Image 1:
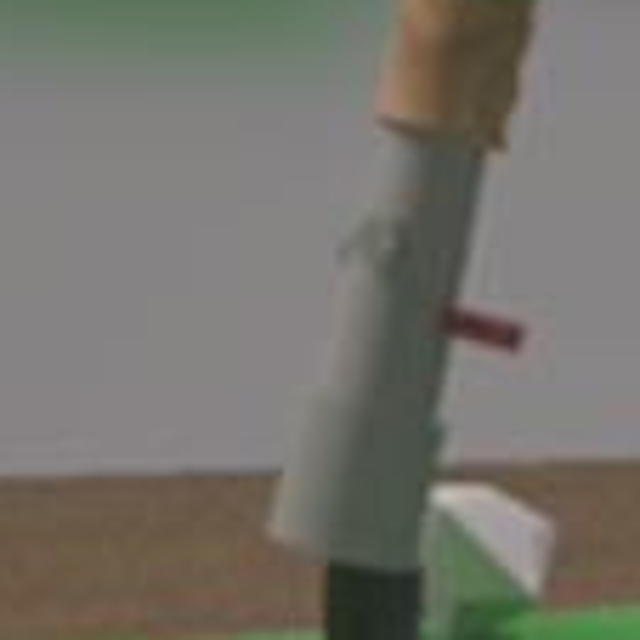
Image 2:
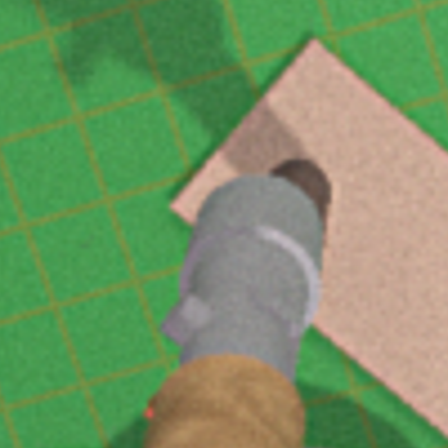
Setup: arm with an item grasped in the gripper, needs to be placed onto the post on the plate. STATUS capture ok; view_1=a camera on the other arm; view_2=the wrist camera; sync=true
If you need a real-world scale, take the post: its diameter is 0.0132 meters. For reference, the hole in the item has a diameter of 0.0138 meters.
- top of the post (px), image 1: (375, 565)
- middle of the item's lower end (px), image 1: (341, 552)
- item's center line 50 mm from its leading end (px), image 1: (432, 167)
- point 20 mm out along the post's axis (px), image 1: (380, 412)
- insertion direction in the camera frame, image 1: [-0.06, 0.97, 0.22]
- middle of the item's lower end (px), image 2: (258, 233)
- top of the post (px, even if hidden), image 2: (276, 262)
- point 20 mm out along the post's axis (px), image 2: (267, 295)
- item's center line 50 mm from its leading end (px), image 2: (231, 402)
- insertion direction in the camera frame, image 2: [0.03, -0.19, 0.98]
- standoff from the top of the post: 2.2 mm
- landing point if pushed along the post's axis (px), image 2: (259, 230)
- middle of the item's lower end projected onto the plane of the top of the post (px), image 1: (340, 568)
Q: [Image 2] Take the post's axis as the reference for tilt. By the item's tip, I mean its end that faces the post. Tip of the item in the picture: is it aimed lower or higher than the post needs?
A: higher
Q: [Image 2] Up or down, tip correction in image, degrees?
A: Down 12°
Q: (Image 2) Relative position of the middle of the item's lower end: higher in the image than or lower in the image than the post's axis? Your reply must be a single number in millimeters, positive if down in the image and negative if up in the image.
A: -5.0
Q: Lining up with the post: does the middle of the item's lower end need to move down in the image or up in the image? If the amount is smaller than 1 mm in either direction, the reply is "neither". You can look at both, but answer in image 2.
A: down
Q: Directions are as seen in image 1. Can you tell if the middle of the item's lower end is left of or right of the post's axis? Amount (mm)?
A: left, 4.4 mm
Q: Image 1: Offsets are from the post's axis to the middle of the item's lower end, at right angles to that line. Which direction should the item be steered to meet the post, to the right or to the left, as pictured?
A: It should be steered to the right.
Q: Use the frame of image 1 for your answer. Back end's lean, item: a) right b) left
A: a
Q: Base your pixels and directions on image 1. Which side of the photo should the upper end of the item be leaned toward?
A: The left.
